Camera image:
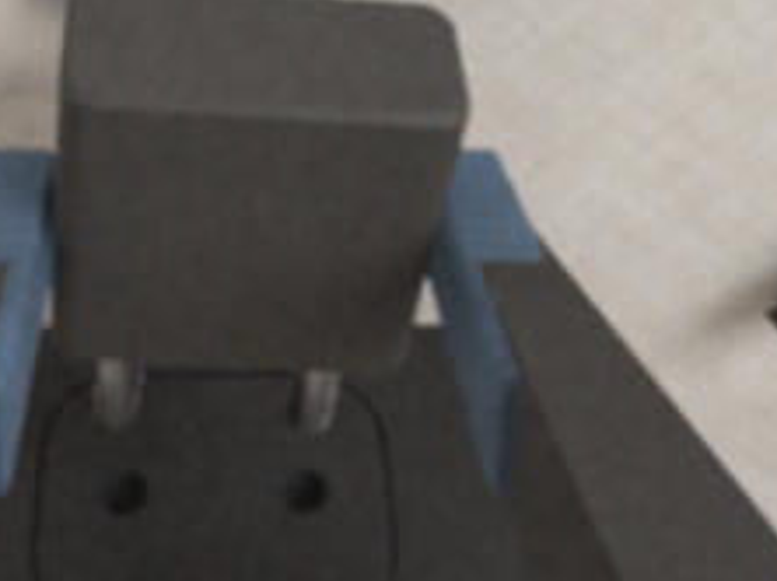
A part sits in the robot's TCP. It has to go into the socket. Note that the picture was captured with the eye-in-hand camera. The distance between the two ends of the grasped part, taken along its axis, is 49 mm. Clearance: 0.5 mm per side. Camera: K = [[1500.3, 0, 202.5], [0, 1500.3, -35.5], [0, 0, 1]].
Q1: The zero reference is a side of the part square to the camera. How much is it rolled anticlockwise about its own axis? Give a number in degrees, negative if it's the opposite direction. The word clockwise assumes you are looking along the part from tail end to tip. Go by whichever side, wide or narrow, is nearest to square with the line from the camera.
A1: 7.3

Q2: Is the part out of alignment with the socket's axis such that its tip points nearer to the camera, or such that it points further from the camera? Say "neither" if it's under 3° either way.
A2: neither

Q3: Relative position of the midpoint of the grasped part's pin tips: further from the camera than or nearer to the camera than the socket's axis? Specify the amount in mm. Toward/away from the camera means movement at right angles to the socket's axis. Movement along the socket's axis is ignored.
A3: nearer, 1.2 mm

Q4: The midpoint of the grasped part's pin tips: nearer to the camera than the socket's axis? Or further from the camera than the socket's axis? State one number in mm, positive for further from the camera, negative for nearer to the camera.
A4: -1.2

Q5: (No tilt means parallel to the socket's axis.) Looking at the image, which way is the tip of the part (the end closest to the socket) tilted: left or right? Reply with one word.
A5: left

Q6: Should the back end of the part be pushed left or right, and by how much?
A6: Left, 5.8°
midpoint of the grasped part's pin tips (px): (211, 415)
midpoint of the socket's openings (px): (213, 491)
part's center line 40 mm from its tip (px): (253, 126)
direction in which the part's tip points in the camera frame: [-0.08, 0.78, 0.62]

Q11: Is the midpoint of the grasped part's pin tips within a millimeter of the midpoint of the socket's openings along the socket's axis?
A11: no
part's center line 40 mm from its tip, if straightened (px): (205, 125)
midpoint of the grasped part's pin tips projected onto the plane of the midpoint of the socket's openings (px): (213, 501)
